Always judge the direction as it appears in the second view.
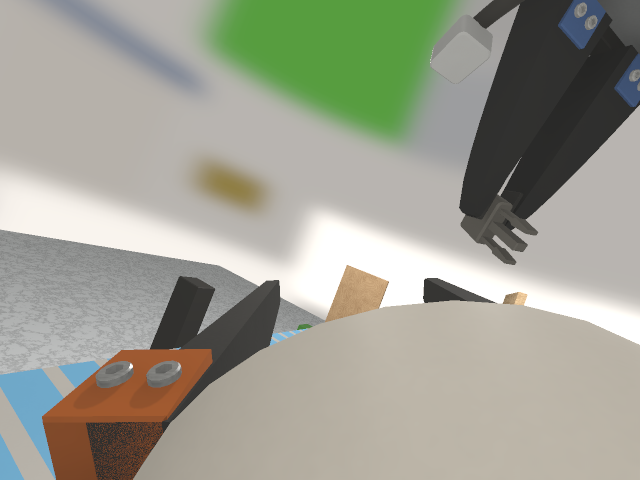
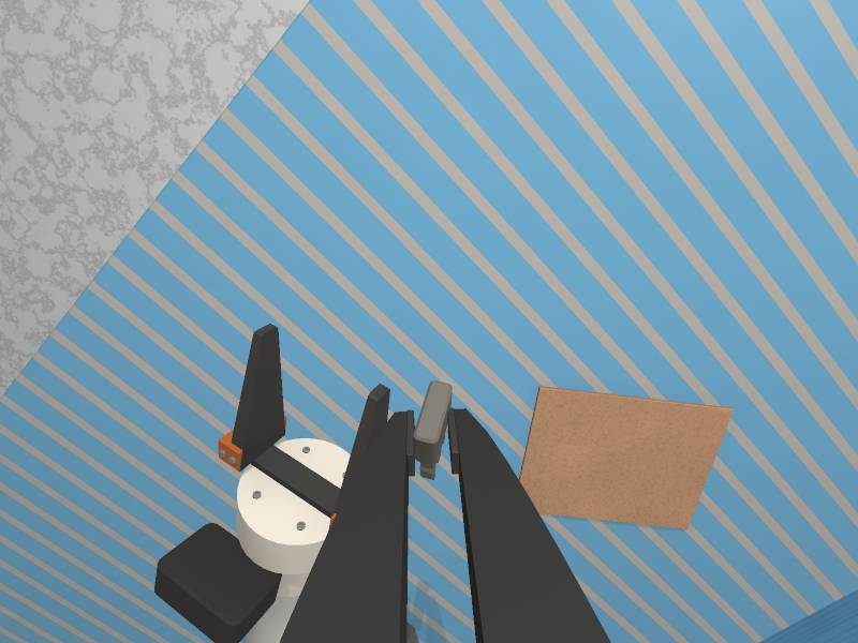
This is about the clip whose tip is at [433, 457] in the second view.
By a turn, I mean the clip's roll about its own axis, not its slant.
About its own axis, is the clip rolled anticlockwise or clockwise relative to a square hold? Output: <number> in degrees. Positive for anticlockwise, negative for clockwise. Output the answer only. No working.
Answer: -17

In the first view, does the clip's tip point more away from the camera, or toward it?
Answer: toward
